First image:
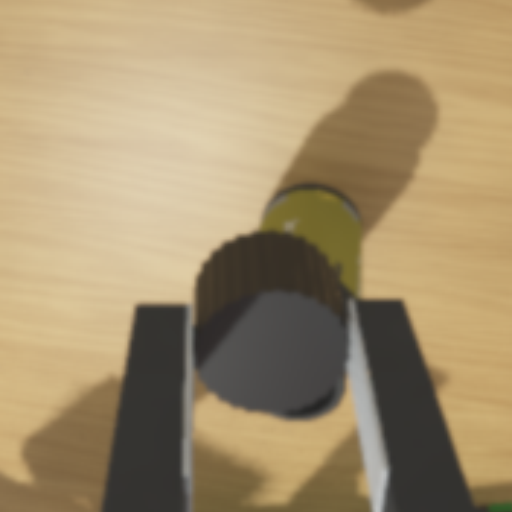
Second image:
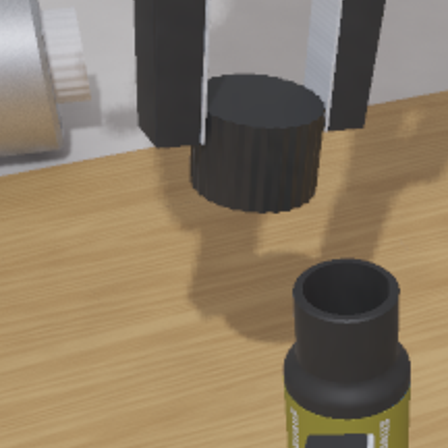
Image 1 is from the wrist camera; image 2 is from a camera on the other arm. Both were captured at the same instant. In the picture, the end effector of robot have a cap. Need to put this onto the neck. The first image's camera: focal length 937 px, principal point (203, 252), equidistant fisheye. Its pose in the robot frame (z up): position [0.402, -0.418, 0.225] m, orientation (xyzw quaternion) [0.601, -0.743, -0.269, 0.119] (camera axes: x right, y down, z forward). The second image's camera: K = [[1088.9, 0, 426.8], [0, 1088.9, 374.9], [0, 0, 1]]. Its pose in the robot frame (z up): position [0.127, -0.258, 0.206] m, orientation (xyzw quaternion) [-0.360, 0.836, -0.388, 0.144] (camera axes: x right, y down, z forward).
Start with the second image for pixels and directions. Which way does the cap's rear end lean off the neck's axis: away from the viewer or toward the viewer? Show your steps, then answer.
If it were straight, the cap would be seen about 59° from end-on
It's seen about 63° from end-on
Its rear end leans 63 - 59 = 4° away from the viewer, so its leading end points toward the viewer
So: away

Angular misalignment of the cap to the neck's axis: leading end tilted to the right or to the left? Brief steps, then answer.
Leading end at (253, 182)
10 mm back along its center line: (256, 141)
If it were straight, that would be at (250, 142)
The difference has a component of 6.0 px to the right
At about 4.63 px/mm, that's 6.0 / 4.63 = 1.3 mm
Its rear end leans asin(1.3 / 10) = 7° that way, so its leading end points to the left
So: left

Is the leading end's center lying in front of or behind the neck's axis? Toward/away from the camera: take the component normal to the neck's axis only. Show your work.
The second image: leading end at (253, 182), neck at (346, 288)
The first image: leading end at (265, 291), neck at (295, 385)
Let g be the gap along the axis, d the offset away from the second image's camera, and s the offset to the right in the second image
s ≈ -19.1 mm
In the second image it looks 23.6 mm out along the axis: 0.8 g + 0.6 d + 0.03 s = 23.6
In the first image it looks -17.5 mm out along the axis: 0.66 g - 0.7 d + 0.28 s = -17.5
Solving: g = 10.1 mm, d = 26.9 mm
So: behind
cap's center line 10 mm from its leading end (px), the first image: (268, 322)
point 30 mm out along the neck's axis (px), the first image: (284, 484)
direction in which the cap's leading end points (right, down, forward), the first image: [0.00, -0.54, 0.84]
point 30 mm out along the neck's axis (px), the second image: (344, 164)
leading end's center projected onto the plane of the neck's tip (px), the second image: (256, 221)
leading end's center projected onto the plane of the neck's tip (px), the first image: (270, 262)

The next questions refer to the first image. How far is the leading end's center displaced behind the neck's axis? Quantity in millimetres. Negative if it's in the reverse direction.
-31.9

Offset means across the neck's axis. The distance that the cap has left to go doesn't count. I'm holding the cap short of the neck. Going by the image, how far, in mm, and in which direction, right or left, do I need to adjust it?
8.5 mm, right

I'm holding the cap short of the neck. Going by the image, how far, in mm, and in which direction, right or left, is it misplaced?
8.5 mm, left
